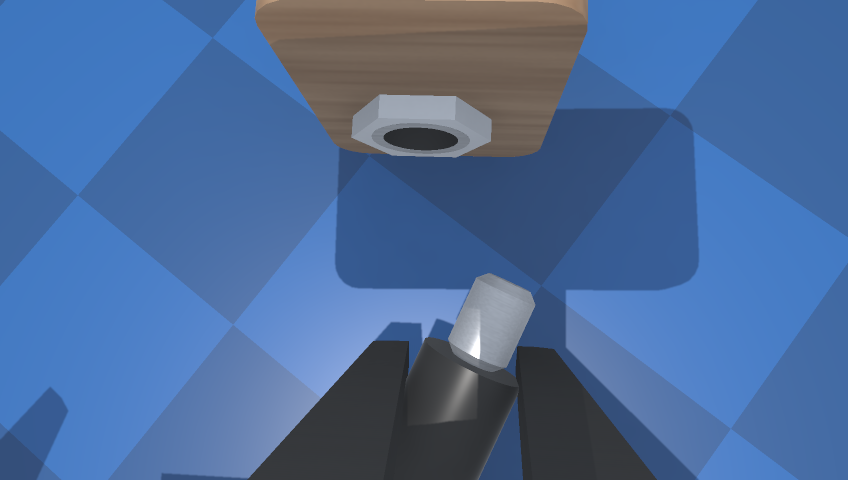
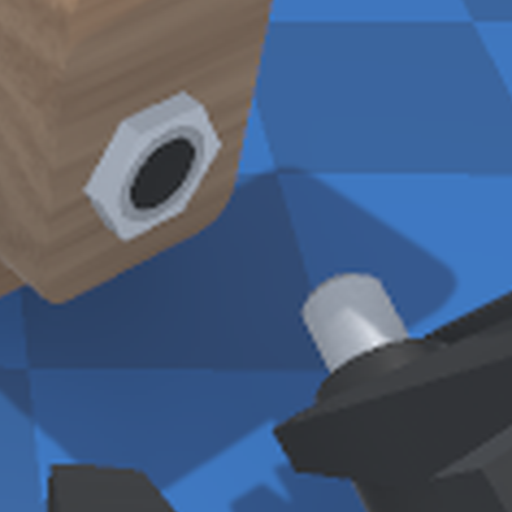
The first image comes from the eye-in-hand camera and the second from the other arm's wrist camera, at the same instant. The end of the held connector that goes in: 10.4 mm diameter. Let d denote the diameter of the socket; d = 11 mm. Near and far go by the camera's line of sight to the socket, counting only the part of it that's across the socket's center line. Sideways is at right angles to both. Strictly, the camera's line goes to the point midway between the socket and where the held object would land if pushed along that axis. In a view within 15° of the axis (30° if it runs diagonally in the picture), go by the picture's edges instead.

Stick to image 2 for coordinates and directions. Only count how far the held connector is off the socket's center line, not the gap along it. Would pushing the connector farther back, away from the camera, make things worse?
Yes
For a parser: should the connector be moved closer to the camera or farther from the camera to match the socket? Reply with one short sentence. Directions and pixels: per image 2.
It should be moved closer to the camera.
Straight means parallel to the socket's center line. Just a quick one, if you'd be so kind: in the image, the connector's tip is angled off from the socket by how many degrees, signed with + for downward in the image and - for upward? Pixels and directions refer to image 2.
-22°
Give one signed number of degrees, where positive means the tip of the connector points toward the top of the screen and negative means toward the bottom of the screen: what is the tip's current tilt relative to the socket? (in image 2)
22
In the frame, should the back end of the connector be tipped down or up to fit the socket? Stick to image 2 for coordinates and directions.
up
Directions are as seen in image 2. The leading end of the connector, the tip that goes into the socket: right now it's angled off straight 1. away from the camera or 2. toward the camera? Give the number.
1
